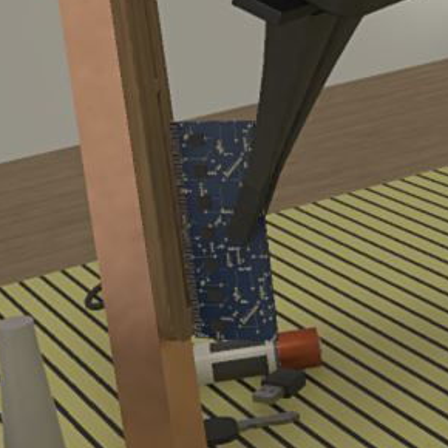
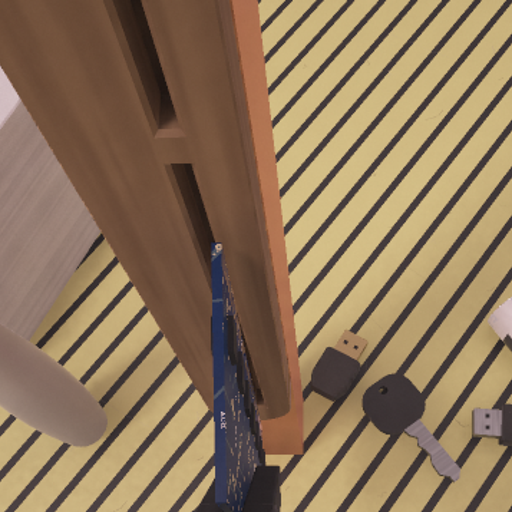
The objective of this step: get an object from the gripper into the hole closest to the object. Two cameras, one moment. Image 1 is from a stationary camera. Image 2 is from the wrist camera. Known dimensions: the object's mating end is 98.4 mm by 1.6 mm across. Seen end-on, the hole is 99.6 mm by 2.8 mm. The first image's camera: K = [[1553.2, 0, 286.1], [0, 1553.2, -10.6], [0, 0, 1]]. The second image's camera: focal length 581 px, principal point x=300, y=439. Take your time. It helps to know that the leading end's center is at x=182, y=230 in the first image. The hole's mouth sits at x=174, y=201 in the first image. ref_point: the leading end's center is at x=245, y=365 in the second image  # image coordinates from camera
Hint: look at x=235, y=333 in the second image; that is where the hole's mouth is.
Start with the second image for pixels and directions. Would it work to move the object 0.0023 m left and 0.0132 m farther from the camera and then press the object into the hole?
Not yet. That move goes the wrong way. Tilt the object's back end 3° left, pivoting on its leading end. Twist it 2° counterclockwise, as seen from its back end. Shift the object 0.0023 m left and 0.0132 m closer to the camera. Then guide it straight in.
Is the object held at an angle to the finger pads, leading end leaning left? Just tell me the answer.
yes
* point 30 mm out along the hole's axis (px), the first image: x=233, y=203
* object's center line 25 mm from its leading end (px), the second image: x=248, y=468
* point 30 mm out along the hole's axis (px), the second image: x=231, y=468
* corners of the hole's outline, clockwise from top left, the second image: x=172, y=175, x=193, y=174, x=264, y=405, x=255, y=405
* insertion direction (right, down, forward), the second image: [0.00, -0.96, 0.27]
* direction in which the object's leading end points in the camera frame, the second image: [-0.06, -0.96, 0.27]
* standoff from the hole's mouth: 0.0019 m
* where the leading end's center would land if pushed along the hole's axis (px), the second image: x=245, y=358
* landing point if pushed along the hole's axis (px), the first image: x=178, y=230
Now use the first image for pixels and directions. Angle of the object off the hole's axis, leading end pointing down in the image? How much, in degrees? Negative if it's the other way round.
1
